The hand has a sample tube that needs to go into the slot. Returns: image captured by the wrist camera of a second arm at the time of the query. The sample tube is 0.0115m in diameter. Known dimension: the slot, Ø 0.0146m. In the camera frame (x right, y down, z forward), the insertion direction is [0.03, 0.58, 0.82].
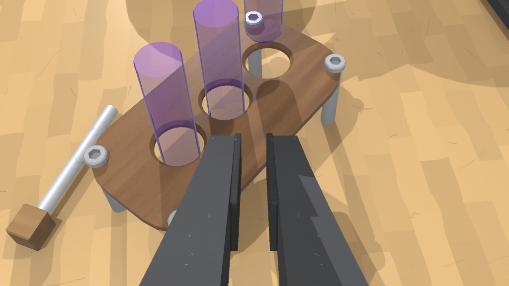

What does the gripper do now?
Move the sample tube 3.1 mm to the near side. Then guide it straight in.
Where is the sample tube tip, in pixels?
[263, 31]
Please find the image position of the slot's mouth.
[267, 59]
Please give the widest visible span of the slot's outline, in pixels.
46 px
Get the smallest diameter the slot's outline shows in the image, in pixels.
33 px
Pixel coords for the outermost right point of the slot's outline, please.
[290, 59]
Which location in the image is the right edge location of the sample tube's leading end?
[280, 30]
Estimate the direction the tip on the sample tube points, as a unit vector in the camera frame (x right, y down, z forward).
[0.02, 0.55, 0.83]
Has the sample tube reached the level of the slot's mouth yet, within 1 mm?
No
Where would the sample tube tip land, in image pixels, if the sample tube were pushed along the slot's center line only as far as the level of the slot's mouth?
[264, 52]
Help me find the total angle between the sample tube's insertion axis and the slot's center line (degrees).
2 degrees
